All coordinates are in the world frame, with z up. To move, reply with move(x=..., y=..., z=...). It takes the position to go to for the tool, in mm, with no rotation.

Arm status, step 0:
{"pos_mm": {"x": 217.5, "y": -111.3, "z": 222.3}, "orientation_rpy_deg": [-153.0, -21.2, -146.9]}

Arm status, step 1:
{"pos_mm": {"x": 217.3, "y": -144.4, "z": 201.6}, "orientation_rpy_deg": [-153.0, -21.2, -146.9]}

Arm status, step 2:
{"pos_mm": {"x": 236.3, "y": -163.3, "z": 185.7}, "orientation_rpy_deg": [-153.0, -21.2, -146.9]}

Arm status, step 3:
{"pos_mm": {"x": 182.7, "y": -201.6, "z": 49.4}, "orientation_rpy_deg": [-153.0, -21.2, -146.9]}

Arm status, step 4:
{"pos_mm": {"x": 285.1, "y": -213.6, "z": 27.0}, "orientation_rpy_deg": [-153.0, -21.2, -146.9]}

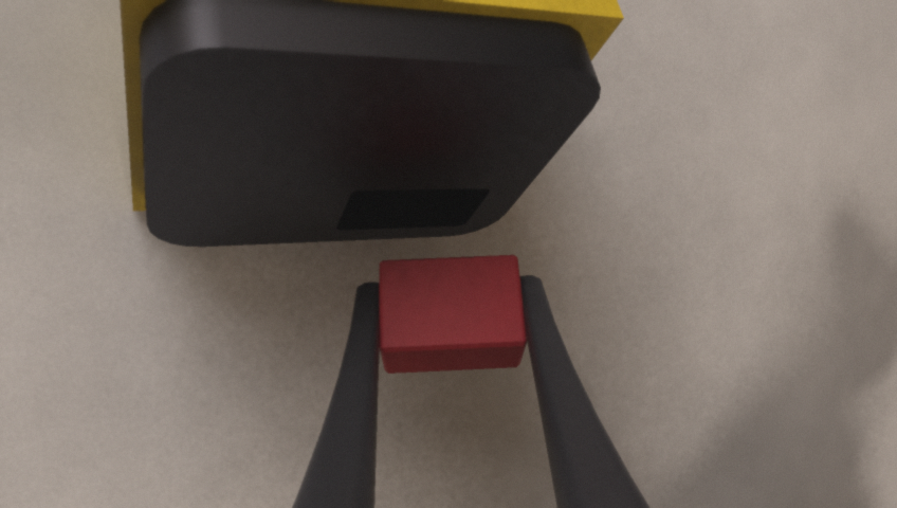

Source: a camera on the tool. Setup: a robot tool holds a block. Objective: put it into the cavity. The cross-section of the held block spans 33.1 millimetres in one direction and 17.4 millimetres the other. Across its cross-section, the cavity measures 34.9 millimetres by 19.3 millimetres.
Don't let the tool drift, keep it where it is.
move(x=285.1, y=-213.6, z=27.0)

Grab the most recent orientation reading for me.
[-153.0, -21.2, -146.9]
